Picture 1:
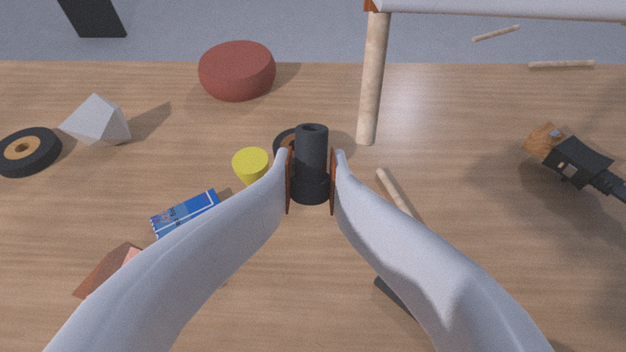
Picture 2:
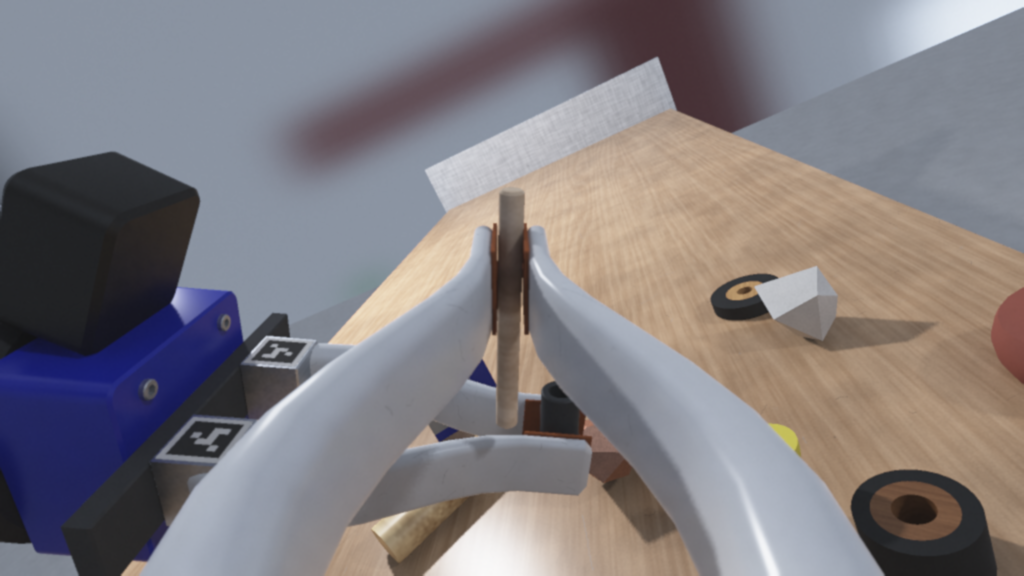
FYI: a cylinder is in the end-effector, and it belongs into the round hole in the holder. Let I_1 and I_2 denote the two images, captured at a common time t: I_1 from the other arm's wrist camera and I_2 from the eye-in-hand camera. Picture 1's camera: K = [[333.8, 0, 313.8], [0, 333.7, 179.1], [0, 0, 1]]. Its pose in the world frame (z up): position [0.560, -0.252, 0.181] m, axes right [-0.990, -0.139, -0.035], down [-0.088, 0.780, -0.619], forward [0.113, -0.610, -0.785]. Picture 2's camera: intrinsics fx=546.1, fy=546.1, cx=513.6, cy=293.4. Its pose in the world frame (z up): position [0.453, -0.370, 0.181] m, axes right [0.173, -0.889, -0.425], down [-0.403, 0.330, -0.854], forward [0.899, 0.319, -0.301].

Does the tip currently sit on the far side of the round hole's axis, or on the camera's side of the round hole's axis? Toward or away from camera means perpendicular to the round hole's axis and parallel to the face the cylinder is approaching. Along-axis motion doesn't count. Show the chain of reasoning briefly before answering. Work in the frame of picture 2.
Picture 2: tip at (506, 423), round hole at (560, 390)
Picture 1: tip at (364, 143), round hole at (311, 127)
Let g be the gap along the axis, d the offset away from picture 2's camera, and s the offset to the right in picture 2
s ≈ -13.5 mm
In picture 2 it looks -8.5 mm out along the axis: 0.83 g + 0.56 d + 0.03 s = -8.5
In picture 1 it looks 14.5 mm across the axis (right is positive): -1.0 d + 0.01 s = 14.5
Solving: g = 0.1 mm, d = -14.6 mm
Answer: camera's side

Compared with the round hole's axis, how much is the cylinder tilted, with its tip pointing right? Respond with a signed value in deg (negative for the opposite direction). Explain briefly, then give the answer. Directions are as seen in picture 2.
Tip at (506, 423)
50 mm back along its center line: (511, 223)
If it were straight, that would be at (504, 222)
The difference has a component of 6.6 px right
At about 4.95 px/mm, that's 6.6 / 4.95 = 1.3 mm
Its tail end leans asin(1.3 / 50) = 1° that way, so its tip points left
Answer: -1

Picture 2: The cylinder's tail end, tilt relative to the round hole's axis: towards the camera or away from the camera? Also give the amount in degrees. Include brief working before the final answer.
Tip at (506, 423)
50 mm back along its center line: (511, 223)
If it were straight, that would be at (504, 222)
The difference has a component of 1.1 px towards the camera
At about 1.48 px/mm, that's 1.1 / 1.48 = 0.7 mm
Its tail end leans asin(0.7 / 50) = 1° that way, so its tip points away from the camera
Answer: 1° towards
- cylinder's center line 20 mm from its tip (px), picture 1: (373, 66)
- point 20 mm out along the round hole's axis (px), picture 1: (313, 58)
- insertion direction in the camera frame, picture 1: [-0.03, 0.89, 0.45]
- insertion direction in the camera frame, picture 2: [0.00, 0.91, 0.41]
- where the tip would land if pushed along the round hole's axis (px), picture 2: (506, 424)
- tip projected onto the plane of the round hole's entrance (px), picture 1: (364, 144)
